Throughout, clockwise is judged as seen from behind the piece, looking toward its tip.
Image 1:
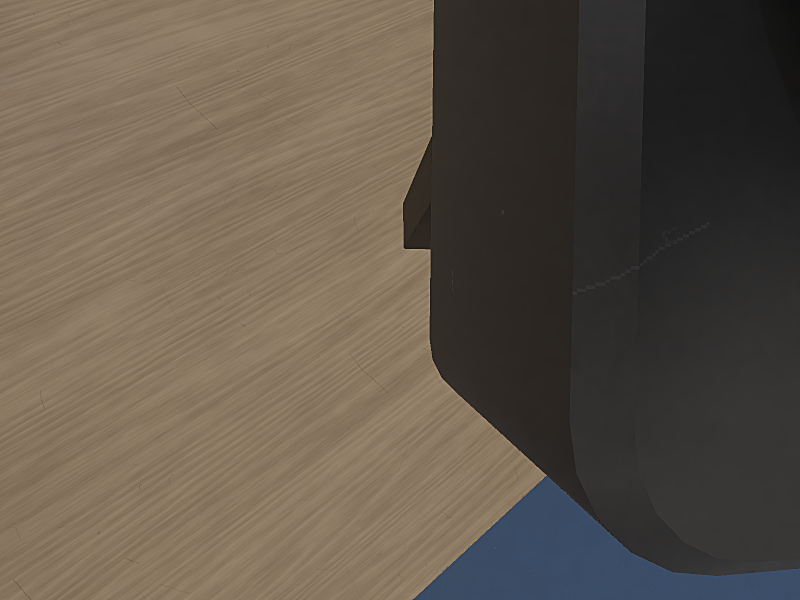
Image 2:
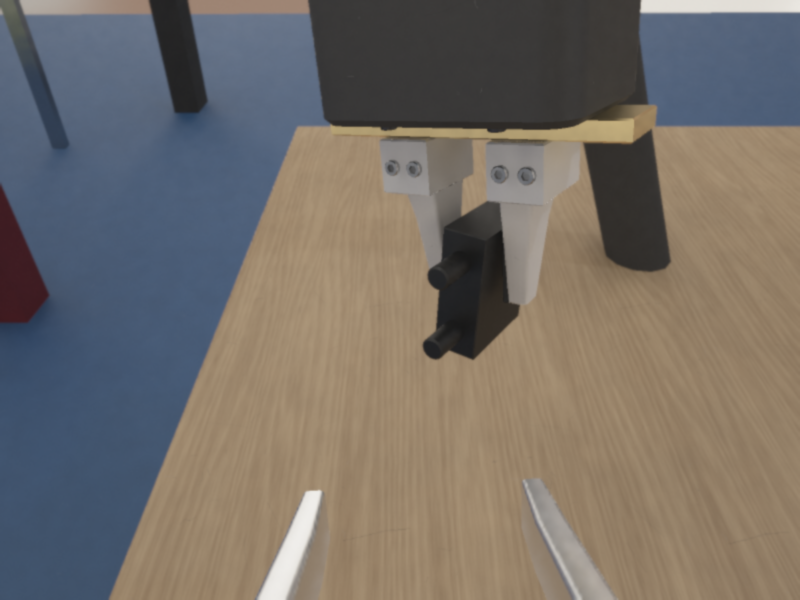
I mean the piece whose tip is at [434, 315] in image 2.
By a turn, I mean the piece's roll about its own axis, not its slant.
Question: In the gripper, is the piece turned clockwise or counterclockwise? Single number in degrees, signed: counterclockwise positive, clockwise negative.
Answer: 9
